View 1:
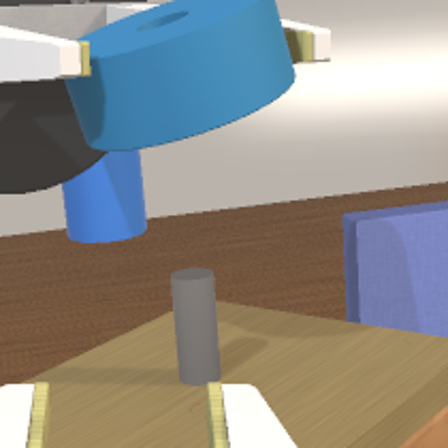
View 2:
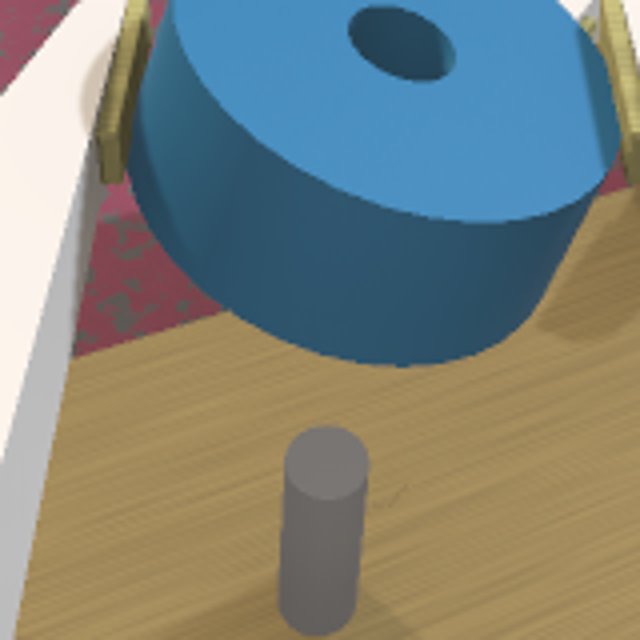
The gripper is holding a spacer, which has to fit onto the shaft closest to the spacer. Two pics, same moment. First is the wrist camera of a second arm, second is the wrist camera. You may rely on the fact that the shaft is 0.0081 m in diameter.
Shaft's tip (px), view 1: (191, 273)
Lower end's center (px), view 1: (189, 107)
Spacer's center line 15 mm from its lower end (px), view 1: (164, 26)
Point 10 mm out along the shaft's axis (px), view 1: (187, 222)
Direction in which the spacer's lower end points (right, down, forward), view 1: [0.31, 0.89, 0.33]
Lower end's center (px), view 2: (343, 182)
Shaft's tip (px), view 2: (327, 461)
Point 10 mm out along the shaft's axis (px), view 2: (332, 388)
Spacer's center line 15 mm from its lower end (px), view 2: (398, 51)
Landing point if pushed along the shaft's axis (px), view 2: (326, 427)
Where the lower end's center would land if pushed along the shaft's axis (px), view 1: (202, 278)
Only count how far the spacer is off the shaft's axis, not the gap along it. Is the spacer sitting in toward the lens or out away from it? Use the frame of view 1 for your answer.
in
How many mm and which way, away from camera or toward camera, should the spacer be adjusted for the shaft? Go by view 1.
3.3 mm away from the camera.
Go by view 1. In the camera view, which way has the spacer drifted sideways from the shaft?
To the right
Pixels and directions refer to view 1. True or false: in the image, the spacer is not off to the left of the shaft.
True
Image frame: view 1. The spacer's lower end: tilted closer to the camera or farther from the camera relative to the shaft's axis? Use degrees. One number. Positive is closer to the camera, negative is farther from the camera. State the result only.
-7
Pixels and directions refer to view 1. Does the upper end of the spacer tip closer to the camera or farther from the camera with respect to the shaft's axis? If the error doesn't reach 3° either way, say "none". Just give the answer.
Closer
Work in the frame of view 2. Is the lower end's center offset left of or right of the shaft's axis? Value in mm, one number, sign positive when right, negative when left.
-0.3
